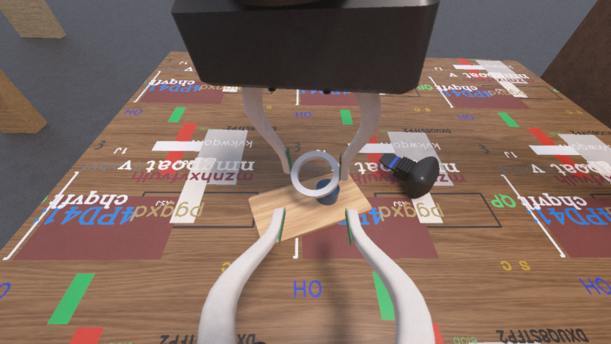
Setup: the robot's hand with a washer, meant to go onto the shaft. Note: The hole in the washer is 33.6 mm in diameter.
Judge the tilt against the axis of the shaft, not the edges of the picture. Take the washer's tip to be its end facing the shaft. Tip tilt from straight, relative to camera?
21° away from the camera.
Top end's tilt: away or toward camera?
toward
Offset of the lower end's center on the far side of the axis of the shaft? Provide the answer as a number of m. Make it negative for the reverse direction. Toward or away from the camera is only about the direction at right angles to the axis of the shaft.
0.002
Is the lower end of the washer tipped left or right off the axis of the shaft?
right
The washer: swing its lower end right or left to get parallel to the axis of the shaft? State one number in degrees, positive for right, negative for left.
-8
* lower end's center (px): (315, 175)
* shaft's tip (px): (328, 186)
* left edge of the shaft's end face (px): (318, 185)
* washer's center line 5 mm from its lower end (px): (315, 173)
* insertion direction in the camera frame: [-0.03, 0.68, 0.73]
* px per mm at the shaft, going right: 1.0
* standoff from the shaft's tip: 0.012 m
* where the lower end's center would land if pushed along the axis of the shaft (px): (315, 183)
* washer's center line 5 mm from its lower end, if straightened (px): (316, 171)
